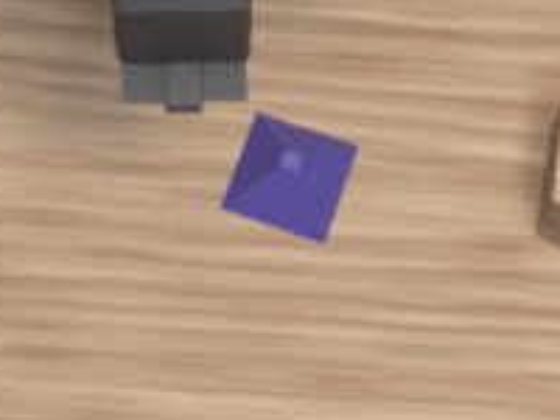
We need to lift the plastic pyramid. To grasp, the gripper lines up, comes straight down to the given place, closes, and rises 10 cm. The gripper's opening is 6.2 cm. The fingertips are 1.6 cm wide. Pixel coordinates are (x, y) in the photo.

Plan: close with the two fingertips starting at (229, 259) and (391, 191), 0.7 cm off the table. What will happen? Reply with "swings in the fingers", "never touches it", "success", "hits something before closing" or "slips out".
slips out
